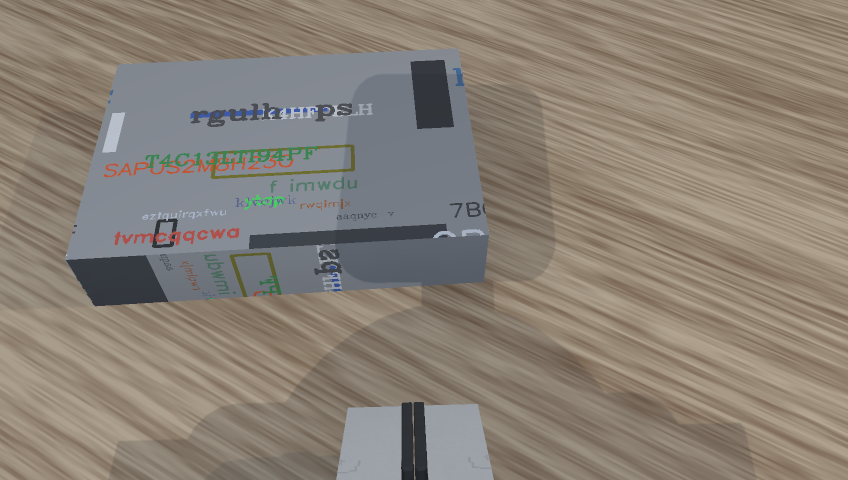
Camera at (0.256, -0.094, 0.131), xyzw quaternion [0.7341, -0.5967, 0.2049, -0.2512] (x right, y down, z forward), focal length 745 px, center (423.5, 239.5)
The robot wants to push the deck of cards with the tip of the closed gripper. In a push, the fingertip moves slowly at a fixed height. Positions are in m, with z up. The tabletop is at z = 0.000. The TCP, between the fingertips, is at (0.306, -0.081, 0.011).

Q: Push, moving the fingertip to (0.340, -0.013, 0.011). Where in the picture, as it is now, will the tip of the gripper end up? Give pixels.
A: (128, 217)

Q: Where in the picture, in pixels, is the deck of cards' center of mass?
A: (290, 167)

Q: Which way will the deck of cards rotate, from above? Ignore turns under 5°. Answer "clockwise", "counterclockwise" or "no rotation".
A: clockwise
